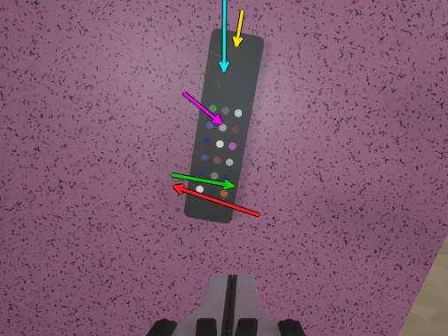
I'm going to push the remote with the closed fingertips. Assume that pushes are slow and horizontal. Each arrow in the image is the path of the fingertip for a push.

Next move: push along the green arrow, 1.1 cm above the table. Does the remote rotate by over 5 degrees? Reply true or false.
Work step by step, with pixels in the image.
The push goes from (172, 175) to (232, 185).
In the image, it goes mostly right.
The center of mass is at (223, 130).
The push's line passes below the center of mass.
Pushing right, below the center of mass, turns it counterclockwise.
Answer: true
